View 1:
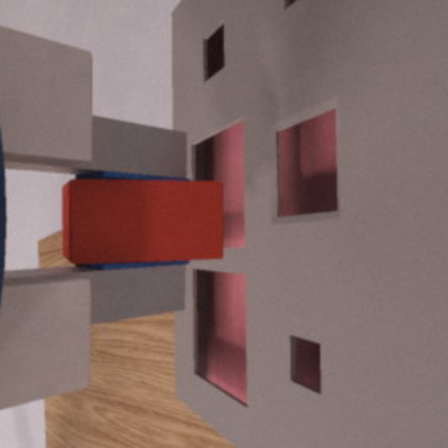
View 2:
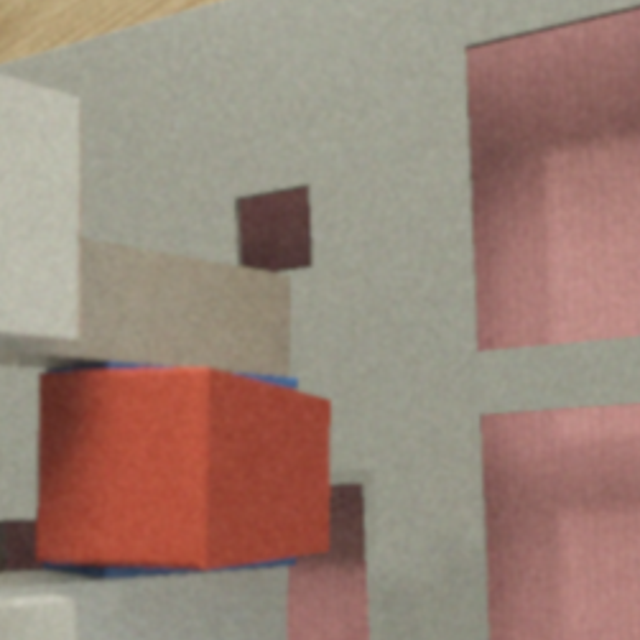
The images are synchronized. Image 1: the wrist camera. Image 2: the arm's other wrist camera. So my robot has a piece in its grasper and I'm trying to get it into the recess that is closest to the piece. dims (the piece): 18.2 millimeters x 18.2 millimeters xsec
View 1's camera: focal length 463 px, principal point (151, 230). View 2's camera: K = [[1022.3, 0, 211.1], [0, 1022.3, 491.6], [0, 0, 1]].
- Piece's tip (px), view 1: (209, 220)
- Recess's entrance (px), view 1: (301, 167)
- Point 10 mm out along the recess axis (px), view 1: (267, 165)
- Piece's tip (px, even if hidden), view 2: (261, 474)
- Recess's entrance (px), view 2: (286, 568)
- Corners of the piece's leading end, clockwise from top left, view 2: (200, 407), (328, 404), (325, 546), (198, 540)
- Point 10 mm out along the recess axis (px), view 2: (257, 574)
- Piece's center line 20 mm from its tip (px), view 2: (191, 471)
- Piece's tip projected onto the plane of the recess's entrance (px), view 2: (326, 474)
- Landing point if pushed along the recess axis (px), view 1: (286, 221)
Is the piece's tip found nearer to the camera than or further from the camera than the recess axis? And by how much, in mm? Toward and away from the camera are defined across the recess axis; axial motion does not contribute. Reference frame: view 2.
8 mm nearer
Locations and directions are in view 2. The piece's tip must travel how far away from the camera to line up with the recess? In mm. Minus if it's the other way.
8
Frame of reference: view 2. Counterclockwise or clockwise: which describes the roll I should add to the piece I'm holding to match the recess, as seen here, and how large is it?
Counterclockwise, 3.1°.
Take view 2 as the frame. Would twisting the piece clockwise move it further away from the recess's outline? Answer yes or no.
Yes
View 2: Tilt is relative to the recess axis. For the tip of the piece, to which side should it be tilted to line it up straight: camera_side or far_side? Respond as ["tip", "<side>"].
["tip", "camera_side"]
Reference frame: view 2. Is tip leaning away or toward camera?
away
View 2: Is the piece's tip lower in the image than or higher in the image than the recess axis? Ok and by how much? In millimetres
13 mm higher
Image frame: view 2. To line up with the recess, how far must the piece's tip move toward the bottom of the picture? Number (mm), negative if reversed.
13
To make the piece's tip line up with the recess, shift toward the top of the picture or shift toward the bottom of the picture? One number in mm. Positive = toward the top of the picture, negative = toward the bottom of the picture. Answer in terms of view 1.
14
